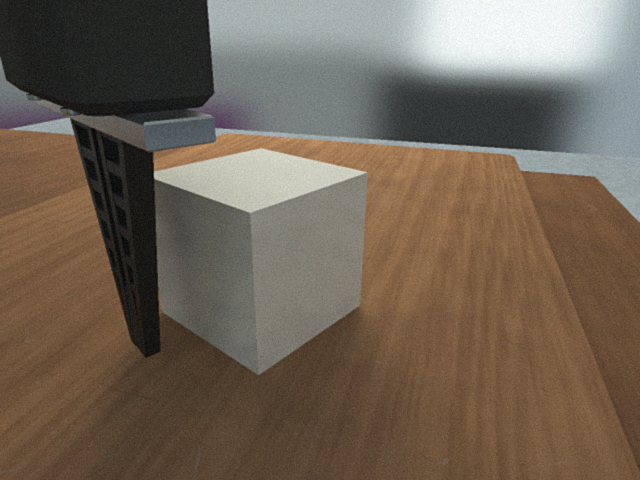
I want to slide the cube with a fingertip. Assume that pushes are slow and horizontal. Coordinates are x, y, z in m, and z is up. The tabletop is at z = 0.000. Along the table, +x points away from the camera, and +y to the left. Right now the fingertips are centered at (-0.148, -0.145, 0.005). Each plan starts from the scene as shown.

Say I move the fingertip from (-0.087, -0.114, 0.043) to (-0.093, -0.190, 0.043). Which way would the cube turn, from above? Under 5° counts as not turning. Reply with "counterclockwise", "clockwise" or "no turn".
clockwise

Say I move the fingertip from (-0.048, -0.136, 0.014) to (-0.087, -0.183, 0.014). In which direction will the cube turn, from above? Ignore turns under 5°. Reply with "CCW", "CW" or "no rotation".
CW

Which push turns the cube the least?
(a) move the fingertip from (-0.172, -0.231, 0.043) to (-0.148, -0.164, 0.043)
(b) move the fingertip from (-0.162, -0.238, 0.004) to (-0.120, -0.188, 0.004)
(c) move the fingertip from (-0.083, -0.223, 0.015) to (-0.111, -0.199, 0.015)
(b)

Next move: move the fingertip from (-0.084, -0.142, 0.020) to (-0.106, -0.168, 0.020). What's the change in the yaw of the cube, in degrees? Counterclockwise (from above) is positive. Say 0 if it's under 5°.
0
